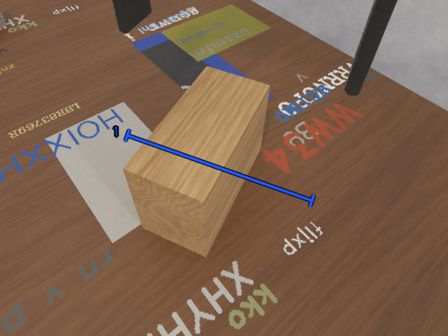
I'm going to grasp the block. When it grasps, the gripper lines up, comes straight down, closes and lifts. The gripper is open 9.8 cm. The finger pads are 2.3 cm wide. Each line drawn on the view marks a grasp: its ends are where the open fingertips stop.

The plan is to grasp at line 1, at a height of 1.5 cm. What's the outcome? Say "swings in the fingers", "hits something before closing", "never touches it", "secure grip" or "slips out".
secure grip
